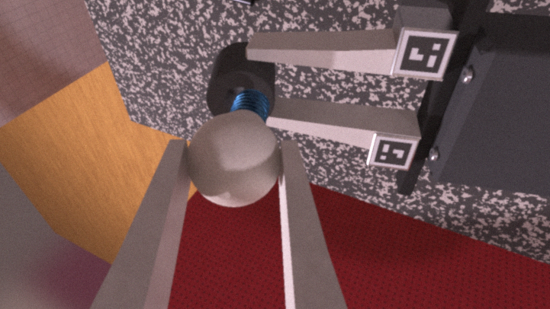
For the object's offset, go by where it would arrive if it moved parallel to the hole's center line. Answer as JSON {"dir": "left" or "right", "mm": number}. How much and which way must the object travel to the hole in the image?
{"dir": "left", "mm": 4.3}

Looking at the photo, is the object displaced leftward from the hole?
No

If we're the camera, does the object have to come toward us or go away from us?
away from us

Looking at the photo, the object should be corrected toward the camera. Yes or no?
No

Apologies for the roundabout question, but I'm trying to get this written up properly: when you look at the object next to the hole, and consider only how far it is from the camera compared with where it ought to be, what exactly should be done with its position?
Move it farther from the camera

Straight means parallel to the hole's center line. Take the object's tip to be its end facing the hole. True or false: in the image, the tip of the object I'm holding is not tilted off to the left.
True
